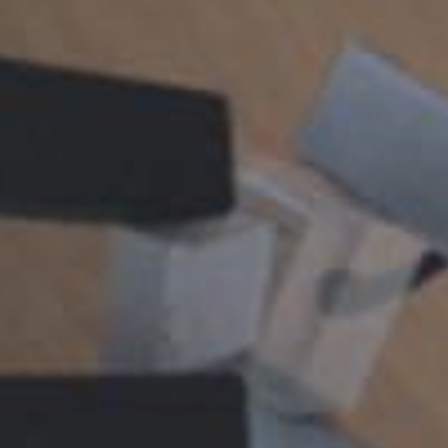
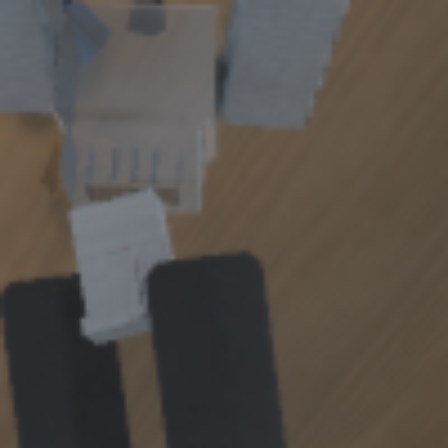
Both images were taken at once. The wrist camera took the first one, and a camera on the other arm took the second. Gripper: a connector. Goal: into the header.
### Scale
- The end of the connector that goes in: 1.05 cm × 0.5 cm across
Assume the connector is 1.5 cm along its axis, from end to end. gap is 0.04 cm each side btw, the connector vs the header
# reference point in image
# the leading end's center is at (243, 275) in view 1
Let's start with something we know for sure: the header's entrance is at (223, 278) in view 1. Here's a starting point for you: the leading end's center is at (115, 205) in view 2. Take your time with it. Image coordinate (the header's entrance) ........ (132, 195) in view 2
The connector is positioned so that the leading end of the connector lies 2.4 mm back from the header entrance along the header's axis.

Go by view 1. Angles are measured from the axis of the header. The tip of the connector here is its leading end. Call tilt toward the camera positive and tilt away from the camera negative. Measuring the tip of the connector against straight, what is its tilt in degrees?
+5°
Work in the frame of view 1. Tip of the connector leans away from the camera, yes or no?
No
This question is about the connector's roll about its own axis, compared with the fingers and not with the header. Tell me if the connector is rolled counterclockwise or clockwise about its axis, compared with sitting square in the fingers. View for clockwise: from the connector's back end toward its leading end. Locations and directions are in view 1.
Clockwise
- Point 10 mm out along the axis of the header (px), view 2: (126, 273)
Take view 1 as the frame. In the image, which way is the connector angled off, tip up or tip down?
Tip up
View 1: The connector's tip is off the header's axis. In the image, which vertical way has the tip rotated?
Up
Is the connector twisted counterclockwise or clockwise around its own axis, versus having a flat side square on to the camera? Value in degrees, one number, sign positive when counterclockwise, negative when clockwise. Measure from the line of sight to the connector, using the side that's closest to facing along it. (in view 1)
-32
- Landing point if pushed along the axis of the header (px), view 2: (117, 186)
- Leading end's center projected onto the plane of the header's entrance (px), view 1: (257, 277)
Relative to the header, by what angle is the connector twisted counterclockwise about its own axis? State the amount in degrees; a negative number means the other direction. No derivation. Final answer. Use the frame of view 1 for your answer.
8
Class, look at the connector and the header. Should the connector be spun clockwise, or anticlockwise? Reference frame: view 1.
clockwise
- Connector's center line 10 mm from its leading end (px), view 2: (130, 283)
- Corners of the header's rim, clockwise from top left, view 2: (84, 185), (176, 188), (179, 205), (90, 202)
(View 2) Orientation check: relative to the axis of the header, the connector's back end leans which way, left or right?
Right
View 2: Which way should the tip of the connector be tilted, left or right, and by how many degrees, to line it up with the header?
Right, 15 degrees
